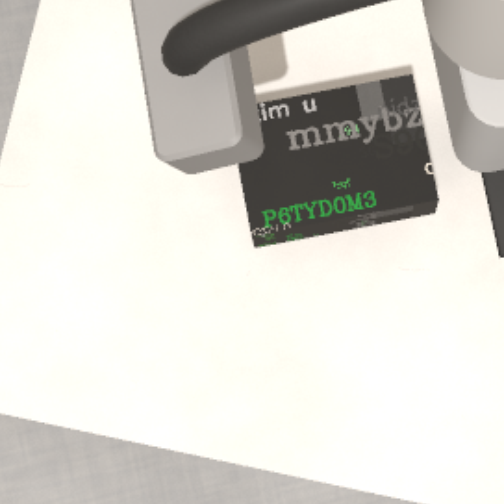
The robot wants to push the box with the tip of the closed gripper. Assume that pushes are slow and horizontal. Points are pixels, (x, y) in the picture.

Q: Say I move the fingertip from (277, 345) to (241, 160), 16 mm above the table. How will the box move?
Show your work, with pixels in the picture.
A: In the picture, it goes mostly up.
The center of mass is at (332, 162).
The push's line passes left of the center of mass.
Pushing up, left of the center of mass, turns it clockwise.
Answer: It slides, and turns clockwise by about 40° (seen from above).
